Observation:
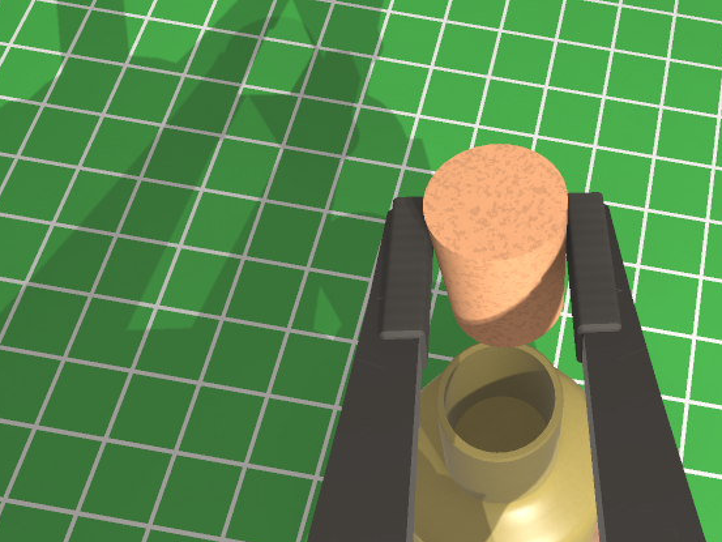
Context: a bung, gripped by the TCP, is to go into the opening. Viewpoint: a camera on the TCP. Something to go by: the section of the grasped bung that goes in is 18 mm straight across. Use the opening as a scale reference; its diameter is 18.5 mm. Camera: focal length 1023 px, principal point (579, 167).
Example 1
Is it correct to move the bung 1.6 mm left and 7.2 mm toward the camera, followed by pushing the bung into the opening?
No. Tilt the bung's tail end 3° right and 6° toward the camera, pivoting on its leading end. Then make that move, and slide it straight in.
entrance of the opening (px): (499, 397)
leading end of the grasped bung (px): (507, 297)
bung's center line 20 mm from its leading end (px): (498, 220)
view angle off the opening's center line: 20°
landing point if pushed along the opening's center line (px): (508, 356)
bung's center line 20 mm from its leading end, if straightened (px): (507, 233)
